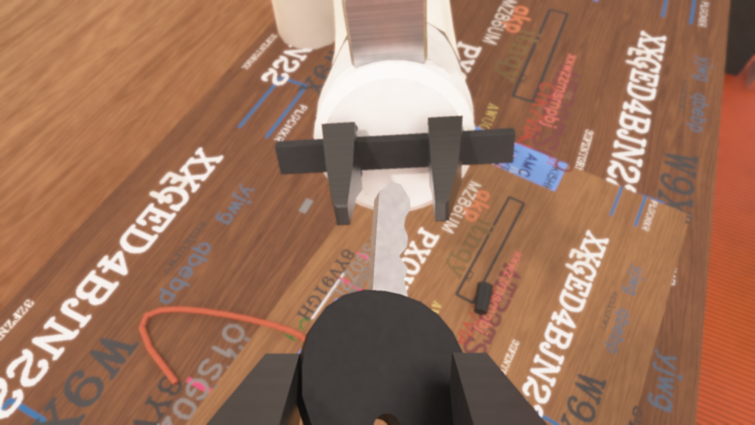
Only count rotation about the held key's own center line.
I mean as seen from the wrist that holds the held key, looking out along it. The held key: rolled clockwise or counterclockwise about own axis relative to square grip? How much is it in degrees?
clockwise, 20°

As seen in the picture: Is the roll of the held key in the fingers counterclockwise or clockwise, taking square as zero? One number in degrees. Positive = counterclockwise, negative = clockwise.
-20

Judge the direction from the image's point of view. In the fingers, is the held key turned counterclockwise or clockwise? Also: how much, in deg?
clockwise, 20°

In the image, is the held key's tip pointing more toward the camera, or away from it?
away

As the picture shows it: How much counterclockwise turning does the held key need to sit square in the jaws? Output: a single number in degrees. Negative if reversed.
20
